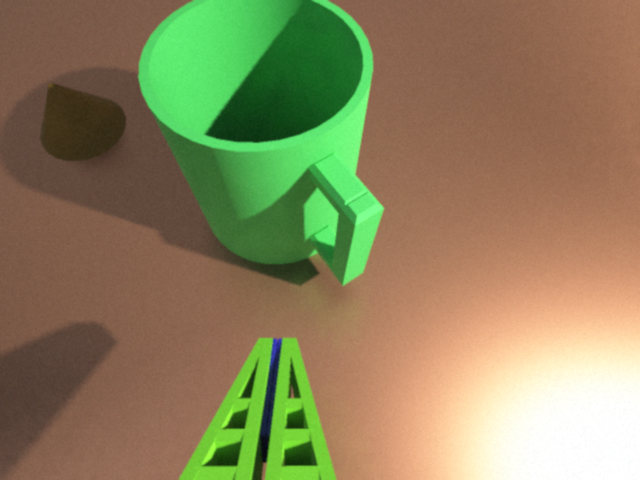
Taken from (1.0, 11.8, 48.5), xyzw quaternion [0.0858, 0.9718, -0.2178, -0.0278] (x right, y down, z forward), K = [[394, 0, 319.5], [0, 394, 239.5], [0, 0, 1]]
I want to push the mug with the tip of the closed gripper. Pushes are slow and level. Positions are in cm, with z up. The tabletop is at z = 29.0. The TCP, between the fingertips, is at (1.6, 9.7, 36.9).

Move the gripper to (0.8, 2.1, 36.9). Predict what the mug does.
It slides along with almost no turn.

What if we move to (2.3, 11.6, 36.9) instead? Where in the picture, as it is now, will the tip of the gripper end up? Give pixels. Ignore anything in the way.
(261, 429)

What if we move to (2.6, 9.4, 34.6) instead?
(253, 360)

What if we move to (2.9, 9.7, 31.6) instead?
(257, 379)

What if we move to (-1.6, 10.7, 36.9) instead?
(396, 365)

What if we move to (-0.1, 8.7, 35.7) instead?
(329, 316)

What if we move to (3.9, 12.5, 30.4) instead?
(244, 459)
